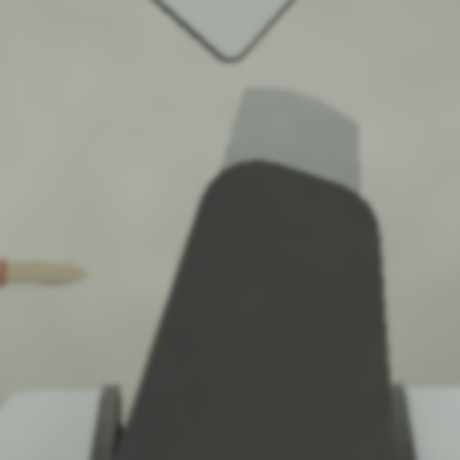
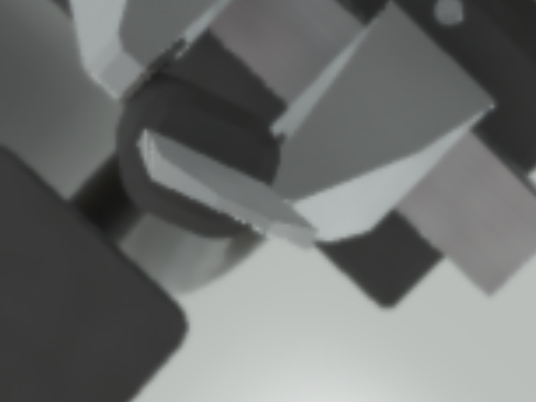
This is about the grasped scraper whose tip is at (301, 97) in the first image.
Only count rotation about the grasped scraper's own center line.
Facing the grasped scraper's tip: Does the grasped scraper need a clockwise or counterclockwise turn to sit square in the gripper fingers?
clockwise
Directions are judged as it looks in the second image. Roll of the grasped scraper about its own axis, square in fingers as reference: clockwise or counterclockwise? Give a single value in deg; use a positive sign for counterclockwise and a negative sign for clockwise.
18
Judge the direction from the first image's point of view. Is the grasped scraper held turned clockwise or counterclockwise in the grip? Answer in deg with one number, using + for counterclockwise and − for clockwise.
-18
